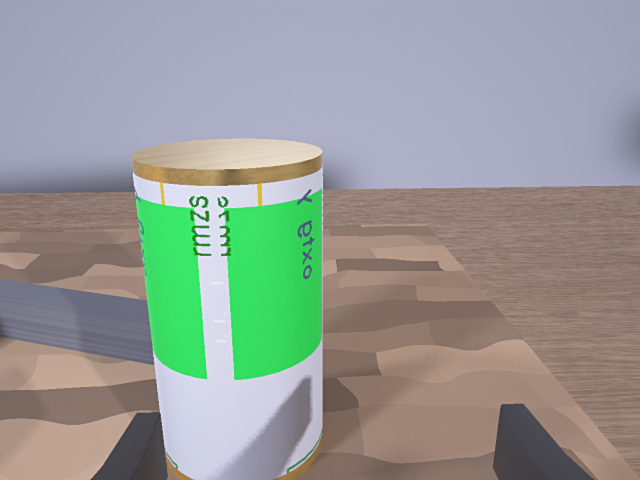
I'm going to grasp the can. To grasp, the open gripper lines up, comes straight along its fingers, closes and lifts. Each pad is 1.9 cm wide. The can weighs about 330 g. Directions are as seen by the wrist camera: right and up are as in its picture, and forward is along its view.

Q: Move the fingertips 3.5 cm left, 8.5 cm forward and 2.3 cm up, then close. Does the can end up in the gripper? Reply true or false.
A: true
